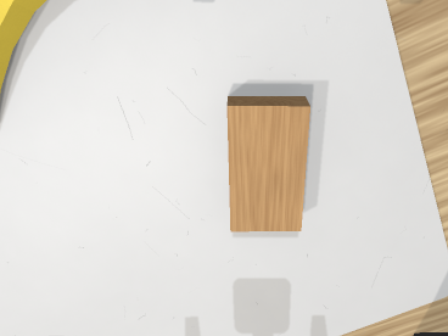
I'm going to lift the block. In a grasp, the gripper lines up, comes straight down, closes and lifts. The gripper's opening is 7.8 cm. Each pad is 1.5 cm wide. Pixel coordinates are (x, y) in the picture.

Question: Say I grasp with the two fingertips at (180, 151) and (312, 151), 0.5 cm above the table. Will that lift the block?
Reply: Yes
